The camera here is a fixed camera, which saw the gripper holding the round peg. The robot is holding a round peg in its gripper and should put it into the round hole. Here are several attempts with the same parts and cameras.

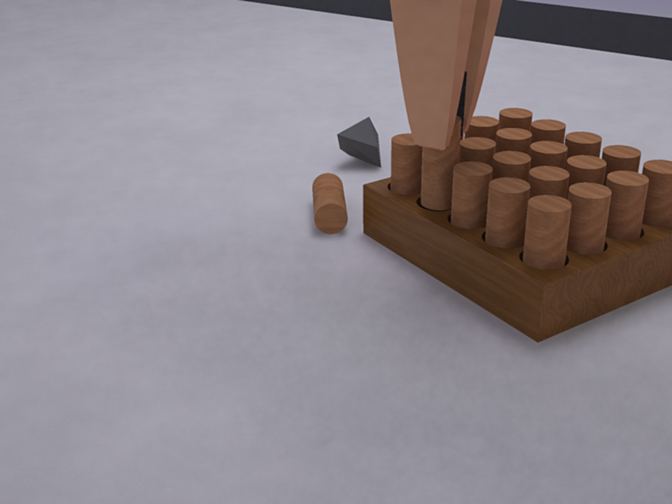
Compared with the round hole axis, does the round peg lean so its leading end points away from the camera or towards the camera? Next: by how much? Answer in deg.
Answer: 0 degrees
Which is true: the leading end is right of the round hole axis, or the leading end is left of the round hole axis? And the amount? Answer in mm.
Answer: right, 1 mm
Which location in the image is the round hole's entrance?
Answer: (437, 202)

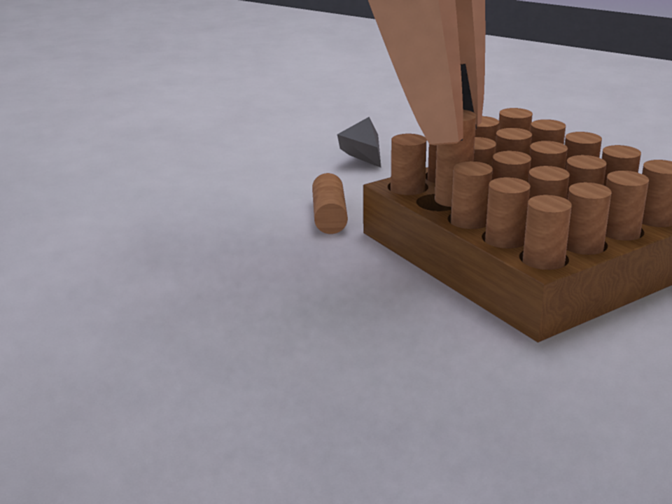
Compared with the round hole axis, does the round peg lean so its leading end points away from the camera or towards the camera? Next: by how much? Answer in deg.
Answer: 0 degrees
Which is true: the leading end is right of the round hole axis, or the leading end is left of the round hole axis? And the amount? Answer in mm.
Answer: right, 9 mm
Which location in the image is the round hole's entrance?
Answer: (437, 202)

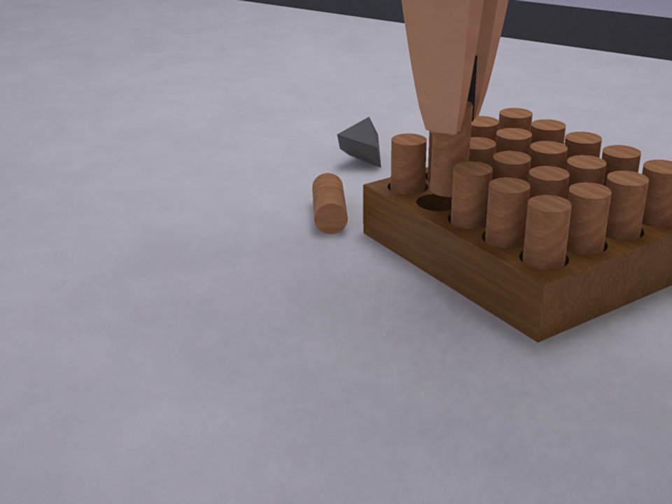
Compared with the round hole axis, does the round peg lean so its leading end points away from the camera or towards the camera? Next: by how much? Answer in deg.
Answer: towards, 1 degree
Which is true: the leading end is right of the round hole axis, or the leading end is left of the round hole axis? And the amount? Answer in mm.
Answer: right, 6 mm
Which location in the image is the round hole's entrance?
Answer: (437, 202)

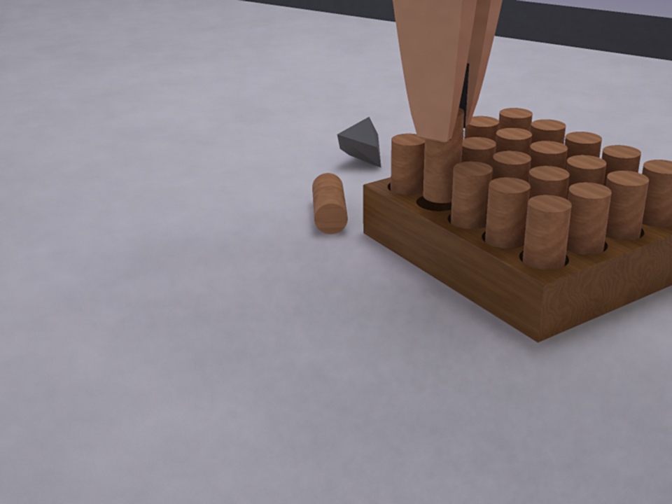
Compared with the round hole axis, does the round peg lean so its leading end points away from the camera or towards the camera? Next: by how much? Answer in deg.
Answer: 0 degrees
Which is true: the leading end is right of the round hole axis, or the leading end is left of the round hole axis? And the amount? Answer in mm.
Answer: right, 2 mm
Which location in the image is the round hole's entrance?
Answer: (437, 202)

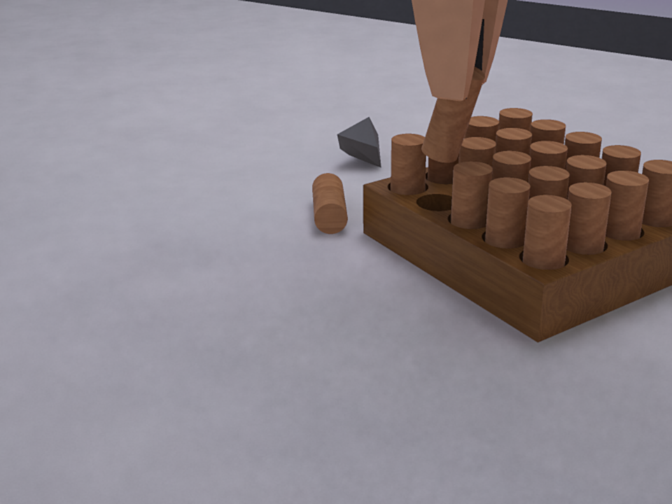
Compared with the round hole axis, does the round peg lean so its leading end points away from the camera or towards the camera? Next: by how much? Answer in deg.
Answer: away, 7 degrees
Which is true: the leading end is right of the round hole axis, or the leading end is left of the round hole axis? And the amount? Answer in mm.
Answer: 0 mm
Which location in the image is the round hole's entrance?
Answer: (437, 202)

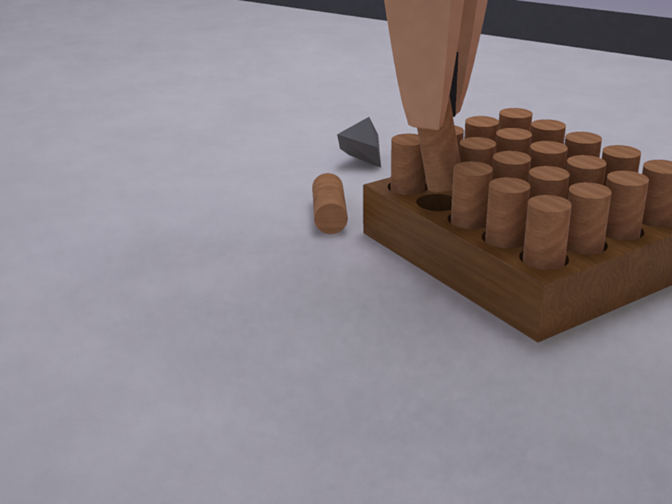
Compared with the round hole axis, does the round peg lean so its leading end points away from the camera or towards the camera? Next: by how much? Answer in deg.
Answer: towards, 6 degrees
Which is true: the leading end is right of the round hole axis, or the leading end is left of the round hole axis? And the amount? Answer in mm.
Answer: right, 5 mm
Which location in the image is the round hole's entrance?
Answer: (437, 202)

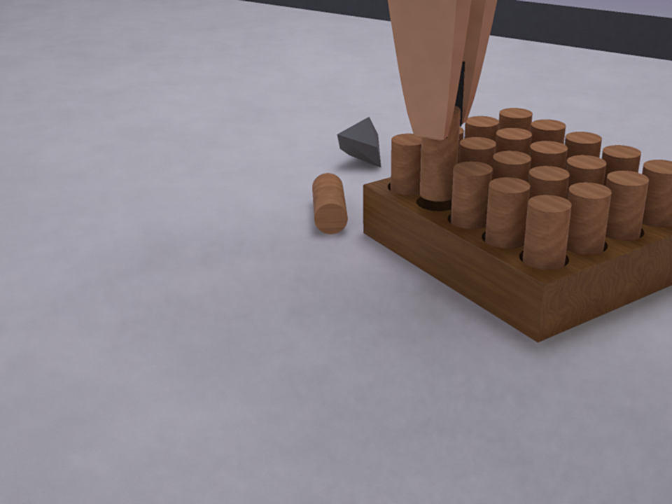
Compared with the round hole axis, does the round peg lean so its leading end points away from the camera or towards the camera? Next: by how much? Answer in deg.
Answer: 0 degrees
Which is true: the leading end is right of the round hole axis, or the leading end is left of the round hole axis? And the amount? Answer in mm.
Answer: 0 mm
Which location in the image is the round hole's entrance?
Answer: (437, 202)

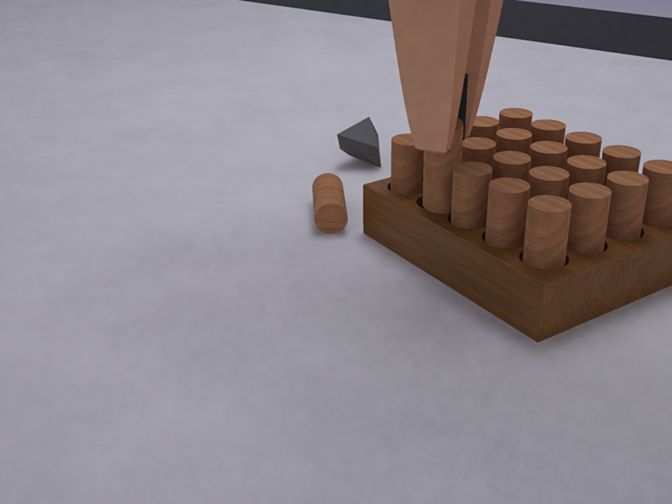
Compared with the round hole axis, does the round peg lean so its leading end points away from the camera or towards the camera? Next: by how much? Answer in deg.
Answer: away, 7 degrees
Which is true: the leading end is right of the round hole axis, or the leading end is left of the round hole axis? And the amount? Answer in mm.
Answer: right, 2 mm
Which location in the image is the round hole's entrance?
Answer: (437, 202)
